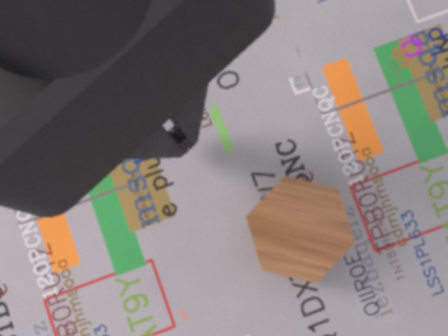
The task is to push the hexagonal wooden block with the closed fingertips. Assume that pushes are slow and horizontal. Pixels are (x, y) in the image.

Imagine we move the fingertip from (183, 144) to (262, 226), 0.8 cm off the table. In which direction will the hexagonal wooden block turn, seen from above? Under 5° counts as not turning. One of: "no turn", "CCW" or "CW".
CCW
